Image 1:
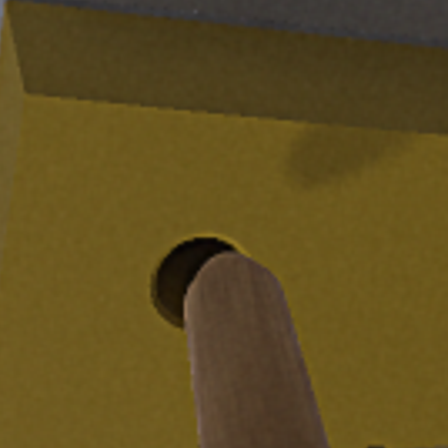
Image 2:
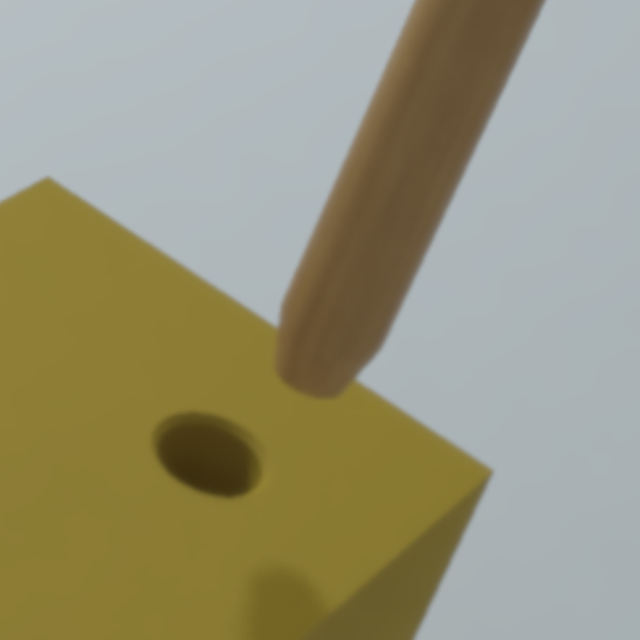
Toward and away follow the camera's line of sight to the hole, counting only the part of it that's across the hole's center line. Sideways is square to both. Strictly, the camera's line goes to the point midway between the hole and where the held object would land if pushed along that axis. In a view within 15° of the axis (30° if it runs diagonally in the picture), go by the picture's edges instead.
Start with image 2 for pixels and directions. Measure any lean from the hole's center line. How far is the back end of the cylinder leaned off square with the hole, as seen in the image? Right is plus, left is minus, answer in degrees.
2°
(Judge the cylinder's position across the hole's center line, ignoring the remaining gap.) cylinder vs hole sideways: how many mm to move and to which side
5.4 mm, left
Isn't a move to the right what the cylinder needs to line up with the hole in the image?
No
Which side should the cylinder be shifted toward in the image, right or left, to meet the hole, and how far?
Left, 5.4 mm
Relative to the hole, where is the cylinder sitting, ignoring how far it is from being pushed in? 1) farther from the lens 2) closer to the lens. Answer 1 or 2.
2
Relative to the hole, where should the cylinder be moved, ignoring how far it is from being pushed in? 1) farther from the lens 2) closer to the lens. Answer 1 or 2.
1
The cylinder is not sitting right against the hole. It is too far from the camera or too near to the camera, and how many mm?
Too near to the camera, by 1.3 mm.
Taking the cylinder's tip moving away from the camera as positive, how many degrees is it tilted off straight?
-6°
